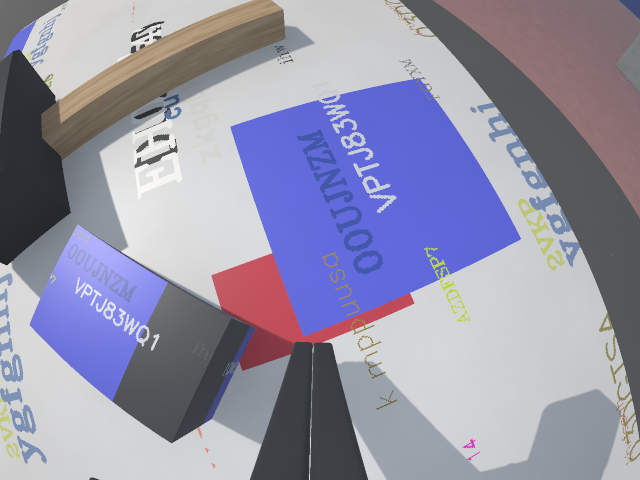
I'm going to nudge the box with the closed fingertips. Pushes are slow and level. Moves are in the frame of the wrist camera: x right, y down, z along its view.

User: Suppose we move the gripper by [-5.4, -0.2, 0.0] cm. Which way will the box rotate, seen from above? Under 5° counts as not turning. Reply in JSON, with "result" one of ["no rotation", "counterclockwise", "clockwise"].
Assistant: {"result": "no rotation"}
